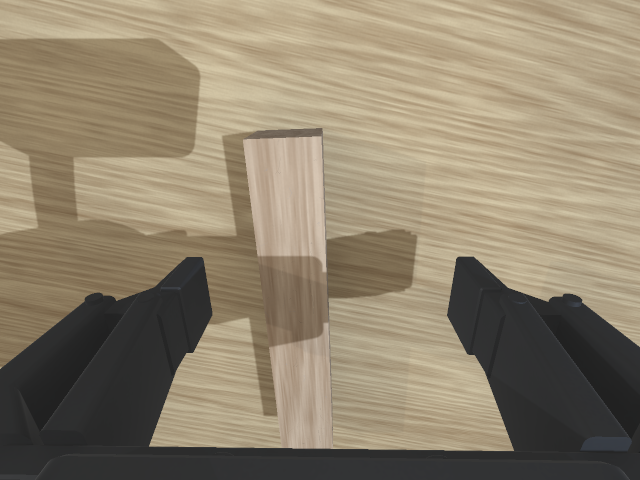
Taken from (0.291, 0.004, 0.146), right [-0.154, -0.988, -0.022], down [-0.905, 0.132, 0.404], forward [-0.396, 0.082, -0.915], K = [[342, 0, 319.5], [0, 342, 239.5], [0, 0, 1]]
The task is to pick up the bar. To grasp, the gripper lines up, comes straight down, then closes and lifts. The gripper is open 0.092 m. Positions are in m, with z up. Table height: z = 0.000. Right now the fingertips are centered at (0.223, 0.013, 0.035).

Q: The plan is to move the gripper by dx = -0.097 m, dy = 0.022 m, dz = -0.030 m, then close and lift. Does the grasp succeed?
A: Yes.

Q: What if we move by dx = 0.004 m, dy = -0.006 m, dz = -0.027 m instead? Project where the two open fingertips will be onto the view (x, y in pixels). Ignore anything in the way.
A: (238, 246) and (444, 245)

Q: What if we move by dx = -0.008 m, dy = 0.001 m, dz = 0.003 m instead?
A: (210, 309) and (452, 310)
